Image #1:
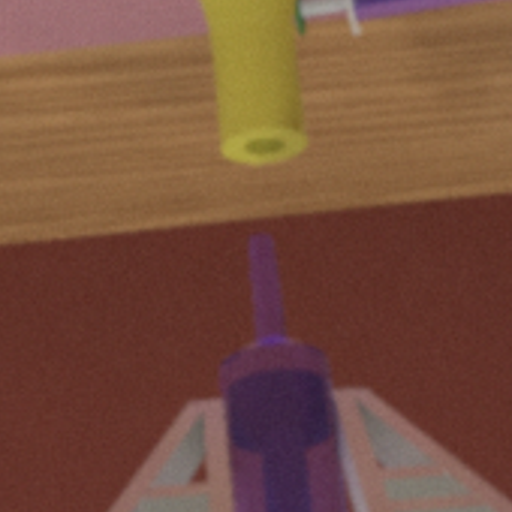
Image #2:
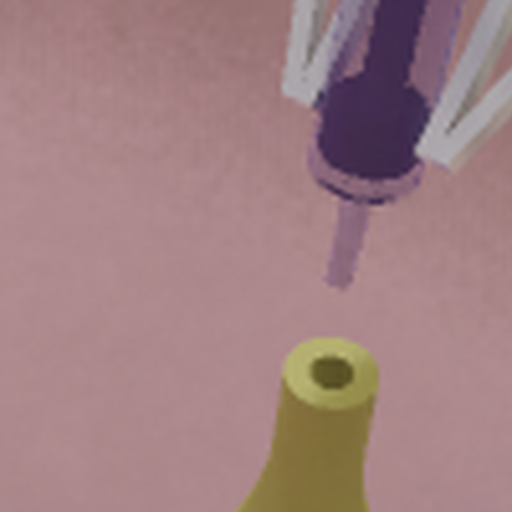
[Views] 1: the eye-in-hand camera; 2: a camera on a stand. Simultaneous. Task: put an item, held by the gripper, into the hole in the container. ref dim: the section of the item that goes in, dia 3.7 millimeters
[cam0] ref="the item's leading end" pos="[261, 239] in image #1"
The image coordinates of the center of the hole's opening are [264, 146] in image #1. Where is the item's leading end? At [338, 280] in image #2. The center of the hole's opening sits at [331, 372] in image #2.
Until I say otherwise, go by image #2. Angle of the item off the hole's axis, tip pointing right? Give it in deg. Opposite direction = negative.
-2
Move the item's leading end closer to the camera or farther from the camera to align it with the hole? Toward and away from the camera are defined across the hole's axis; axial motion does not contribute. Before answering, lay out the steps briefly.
Image #2: tip at [338, 280], hole at [331, 372]
Image #1: tip at [261, 239], hole at [264, 146]
Let g be the gap along the axis, d the offset away from image #2's camera, and s the offset to the right in image #2
s ≈ -1.0 mm
In image #2 it looks 10.8 mm out along the axis: 0.67 g + 0.74 d = 10.8
In image #1 it looks 11.8 mm out along the axis: 0.92 g - 0.38 d - 0.12 s = 11.8
Solving: g = 13.6 mm, d = 2.3 mm
Answer: closer
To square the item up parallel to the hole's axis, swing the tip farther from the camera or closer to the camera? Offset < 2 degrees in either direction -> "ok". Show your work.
Tip at [338, 280]
30 mm back along its center line: [384, 77]
If it were straight, that would be at [369, 97]
The difference has a component of 23.3 px farther from the camera
At about 6.3 px/mm, that's 23.3 / 6.3 = 3.7 mm
Its rear end leans asin(3.7 / 30) = 7° that way, so its tip points closer to the camera
Answer: farther
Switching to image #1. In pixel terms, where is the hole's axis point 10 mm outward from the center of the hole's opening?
[271, 216]
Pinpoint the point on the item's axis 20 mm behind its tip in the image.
[276, 388]
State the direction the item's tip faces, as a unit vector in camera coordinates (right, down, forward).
[-0.07, -0.83, 0.56]
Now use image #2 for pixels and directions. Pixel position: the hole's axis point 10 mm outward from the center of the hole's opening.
[341, 316]
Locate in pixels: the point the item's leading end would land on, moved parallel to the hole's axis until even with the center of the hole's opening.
[325, 357]
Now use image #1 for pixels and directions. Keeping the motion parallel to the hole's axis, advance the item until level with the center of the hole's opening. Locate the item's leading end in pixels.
[251, 141]
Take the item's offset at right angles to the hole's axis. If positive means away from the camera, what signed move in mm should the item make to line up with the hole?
+1.9 mm
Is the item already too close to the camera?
Yes
